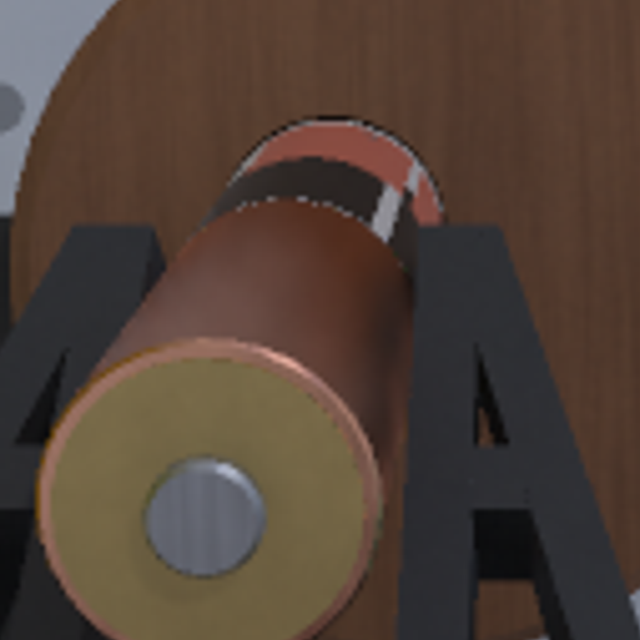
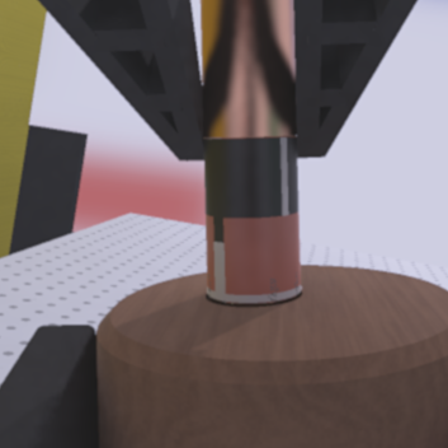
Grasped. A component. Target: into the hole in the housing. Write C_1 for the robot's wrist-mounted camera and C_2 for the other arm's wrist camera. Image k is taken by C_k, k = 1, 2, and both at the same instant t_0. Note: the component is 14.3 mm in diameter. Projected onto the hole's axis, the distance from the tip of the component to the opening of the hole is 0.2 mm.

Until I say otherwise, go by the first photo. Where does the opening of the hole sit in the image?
(333, 227)
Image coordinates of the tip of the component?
(333, 226)
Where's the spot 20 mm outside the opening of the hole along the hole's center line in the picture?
(295, 309)
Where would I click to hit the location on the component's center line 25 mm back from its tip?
(284, 336)
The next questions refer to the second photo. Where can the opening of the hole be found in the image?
(254, 294)
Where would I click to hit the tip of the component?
(254, 292)
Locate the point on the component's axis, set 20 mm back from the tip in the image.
(250, 161)
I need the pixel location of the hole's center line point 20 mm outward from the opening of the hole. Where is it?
(250, 162)
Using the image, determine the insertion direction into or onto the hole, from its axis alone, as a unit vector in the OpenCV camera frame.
[0.03, 1.00, -0.02]
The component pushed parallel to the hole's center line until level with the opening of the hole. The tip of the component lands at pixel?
(254, 293)
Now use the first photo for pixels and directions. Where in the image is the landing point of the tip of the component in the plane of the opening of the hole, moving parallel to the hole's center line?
(333, 226)
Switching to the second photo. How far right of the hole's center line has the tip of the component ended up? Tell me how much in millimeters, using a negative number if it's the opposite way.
0.0
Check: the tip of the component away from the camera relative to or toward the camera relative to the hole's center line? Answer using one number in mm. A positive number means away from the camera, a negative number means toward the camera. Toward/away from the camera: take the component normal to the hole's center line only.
0.1
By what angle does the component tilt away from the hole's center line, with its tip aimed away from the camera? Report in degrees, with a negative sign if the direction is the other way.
0
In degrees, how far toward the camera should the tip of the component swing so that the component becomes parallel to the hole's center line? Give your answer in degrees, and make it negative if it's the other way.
0
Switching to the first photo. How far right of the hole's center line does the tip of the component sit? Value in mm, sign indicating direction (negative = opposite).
0.0
